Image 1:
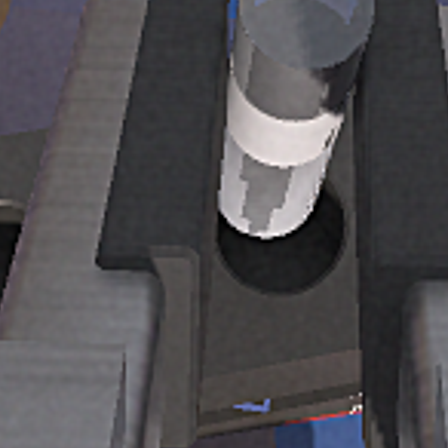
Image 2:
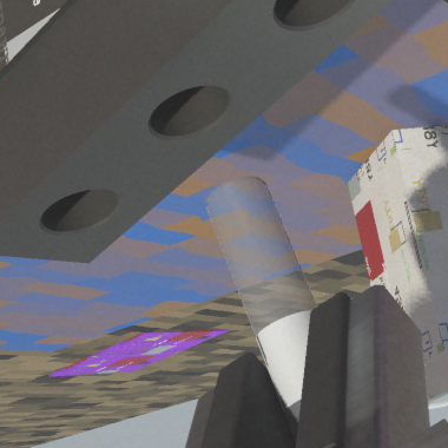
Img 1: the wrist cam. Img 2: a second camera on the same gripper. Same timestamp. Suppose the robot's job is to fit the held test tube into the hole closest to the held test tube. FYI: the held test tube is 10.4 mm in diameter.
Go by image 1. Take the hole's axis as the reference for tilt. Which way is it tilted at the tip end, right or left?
left
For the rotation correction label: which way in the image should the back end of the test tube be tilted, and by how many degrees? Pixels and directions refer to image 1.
Left, 2.3°
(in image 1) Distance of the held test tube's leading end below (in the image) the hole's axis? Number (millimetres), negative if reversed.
0.6
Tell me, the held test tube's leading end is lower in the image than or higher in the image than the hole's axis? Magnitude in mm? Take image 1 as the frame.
0.6 mm lower
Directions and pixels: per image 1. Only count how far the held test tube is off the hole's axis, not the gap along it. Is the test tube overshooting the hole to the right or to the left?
left
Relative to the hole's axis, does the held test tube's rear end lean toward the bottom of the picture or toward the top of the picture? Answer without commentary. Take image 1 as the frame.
Up
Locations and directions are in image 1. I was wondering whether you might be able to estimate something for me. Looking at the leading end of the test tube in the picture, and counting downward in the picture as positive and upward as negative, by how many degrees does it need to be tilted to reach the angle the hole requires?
-1.8°
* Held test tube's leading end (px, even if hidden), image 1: (265, 184)
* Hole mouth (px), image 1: (279, 221)
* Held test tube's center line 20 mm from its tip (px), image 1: (279, 120)
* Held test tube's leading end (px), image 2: (234, 191)
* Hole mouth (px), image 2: (191, 113)
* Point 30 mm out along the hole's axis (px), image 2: (255, 264)
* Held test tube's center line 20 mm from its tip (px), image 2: (278, 302)
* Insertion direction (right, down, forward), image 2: [-0.41, -0.82, 0.41]
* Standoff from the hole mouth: 17.5 mm
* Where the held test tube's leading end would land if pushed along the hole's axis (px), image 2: (198, 106)
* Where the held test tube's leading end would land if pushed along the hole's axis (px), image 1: (261, 226)
